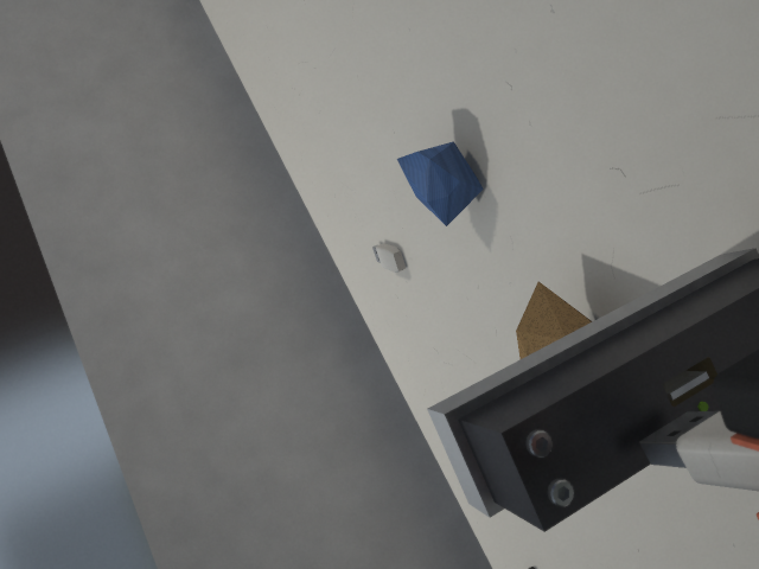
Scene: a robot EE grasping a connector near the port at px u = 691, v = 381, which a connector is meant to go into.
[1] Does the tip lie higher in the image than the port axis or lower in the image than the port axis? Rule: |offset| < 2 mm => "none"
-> Lower
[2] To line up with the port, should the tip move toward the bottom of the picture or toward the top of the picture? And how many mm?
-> Up, 11 mm
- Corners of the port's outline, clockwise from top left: [662, 384], [709, 356], [719, 379], [672, 407]
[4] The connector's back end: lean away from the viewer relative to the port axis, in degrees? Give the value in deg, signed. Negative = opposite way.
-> -4
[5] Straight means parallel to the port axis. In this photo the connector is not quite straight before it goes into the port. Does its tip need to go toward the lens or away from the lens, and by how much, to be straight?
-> Toward the lens, 4°
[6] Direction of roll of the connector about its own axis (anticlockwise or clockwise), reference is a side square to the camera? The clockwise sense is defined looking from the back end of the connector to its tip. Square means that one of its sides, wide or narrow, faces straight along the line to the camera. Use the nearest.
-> Anticlockwise
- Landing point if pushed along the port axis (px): [655, 435]
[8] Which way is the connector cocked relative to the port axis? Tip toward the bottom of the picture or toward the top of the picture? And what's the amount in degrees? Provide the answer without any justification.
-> Down, 7°
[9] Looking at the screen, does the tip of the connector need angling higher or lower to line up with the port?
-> Higher
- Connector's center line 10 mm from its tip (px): [711, 438]
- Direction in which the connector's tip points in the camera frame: [-0.20, 0.24, 0.95]
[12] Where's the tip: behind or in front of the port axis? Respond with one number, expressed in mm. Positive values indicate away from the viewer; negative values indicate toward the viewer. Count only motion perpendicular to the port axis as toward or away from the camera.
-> -7
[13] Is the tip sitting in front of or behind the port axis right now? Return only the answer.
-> In front
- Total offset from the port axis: 13 mm
